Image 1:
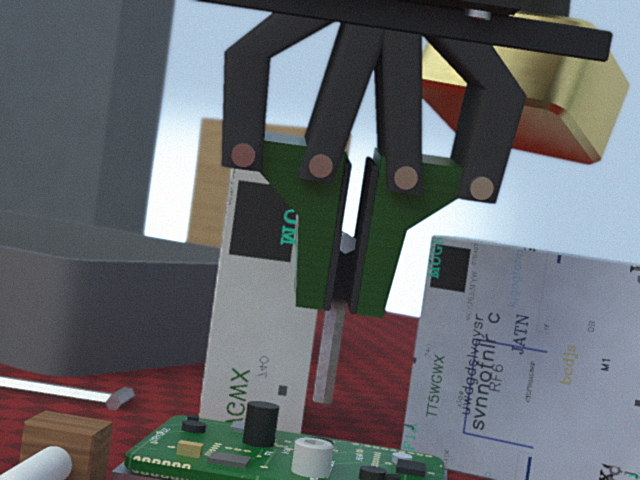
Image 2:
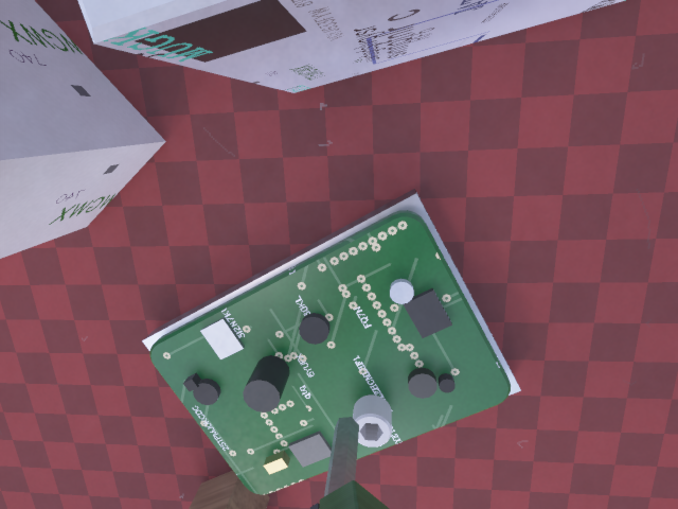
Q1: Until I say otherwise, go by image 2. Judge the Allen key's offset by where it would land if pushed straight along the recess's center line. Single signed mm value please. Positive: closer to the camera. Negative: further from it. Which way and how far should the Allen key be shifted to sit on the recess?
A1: -6
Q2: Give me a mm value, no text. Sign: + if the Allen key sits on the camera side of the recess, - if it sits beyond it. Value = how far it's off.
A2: 6
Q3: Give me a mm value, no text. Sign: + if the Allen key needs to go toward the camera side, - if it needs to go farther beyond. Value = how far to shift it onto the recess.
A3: -6
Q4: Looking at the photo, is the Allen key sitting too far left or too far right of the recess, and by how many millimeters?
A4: Too far left, 5 mm
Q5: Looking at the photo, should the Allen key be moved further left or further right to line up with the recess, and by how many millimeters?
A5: Further right, 5 mm
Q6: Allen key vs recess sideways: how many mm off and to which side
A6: 5 mm, left
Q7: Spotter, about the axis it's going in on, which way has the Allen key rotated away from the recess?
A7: Counterclockwise
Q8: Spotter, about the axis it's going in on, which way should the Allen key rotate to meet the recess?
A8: Clockwise
